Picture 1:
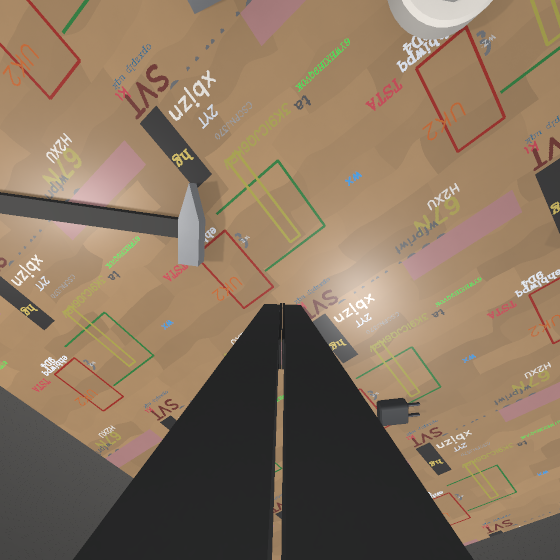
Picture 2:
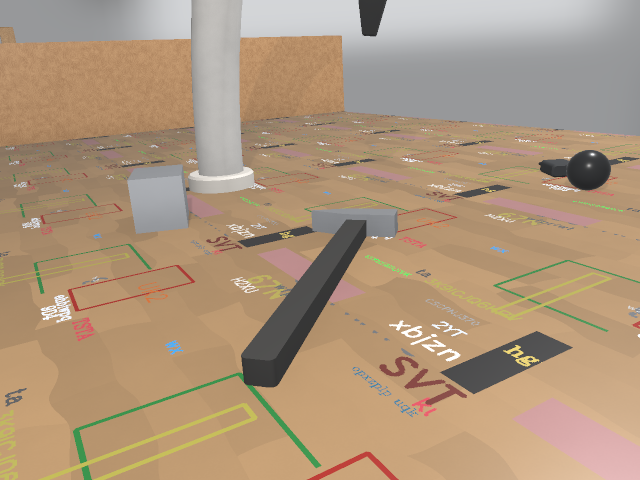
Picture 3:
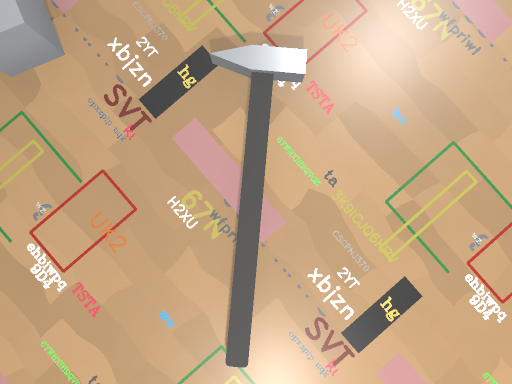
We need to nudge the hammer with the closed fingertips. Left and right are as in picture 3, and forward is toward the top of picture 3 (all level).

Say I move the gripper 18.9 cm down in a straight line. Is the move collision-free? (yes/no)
no
